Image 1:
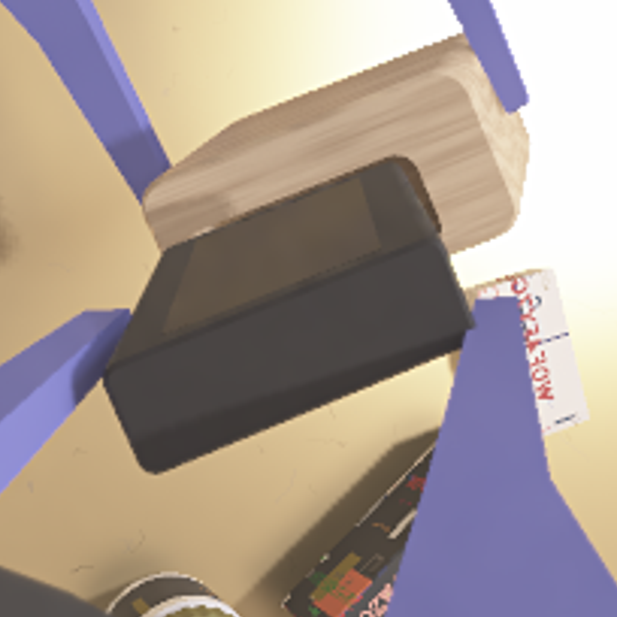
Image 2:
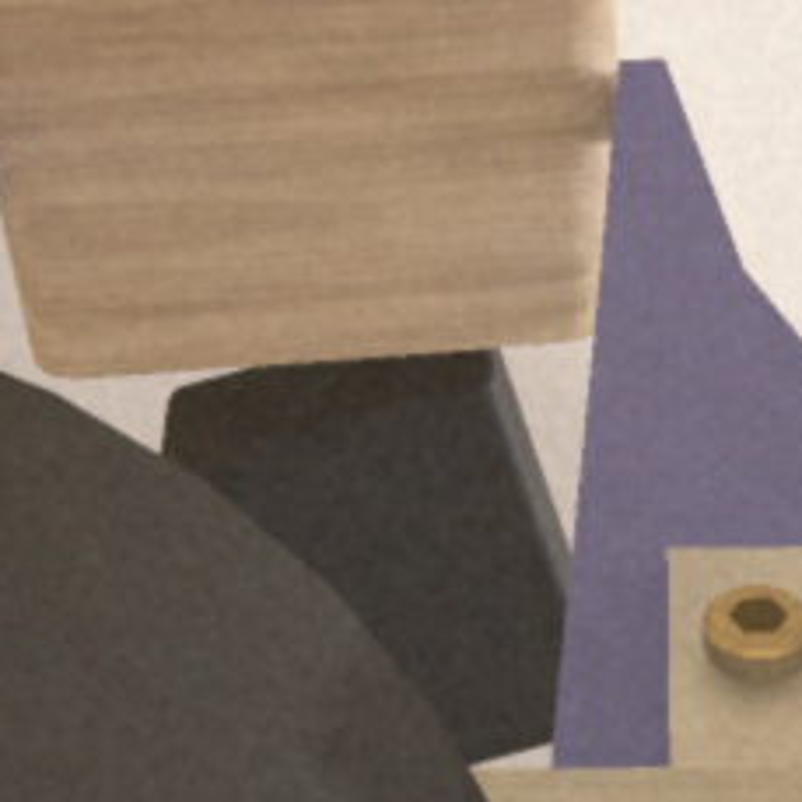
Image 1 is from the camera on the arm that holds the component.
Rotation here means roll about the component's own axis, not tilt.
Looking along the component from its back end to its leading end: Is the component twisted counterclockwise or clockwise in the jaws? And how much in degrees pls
18° counterclockwise

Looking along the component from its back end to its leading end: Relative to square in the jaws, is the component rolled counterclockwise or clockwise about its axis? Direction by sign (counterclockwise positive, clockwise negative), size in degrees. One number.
+18

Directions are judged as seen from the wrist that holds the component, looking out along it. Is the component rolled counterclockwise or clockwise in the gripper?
Counterclockwise
